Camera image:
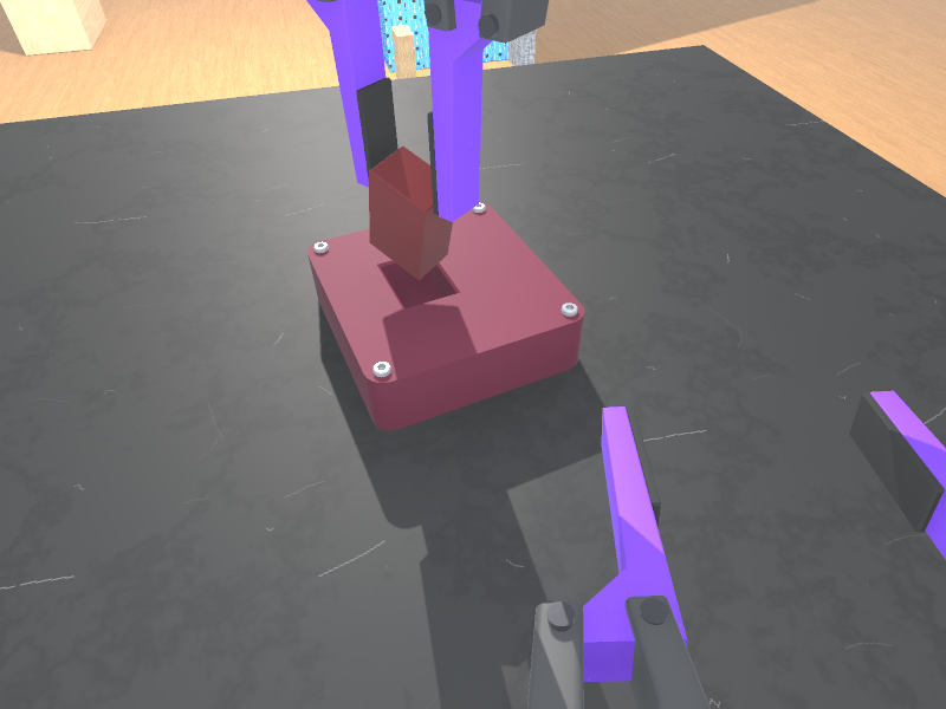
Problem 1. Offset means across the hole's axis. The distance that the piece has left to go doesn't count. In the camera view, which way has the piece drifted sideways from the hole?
To the left
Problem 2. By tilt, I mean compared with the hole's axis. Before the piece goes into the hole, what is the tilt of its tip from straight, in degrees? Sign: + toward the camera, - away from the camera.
-19°
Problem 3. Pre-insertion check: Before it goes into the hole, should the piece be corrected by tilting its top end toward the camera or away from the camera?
Its top end should be tilted 19° away from the camera.
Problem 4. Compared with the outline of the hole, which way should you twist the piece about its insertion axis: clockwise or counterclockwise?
Twist it clockwise.
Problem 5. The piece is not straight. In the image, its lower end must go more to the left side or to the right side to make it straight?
right
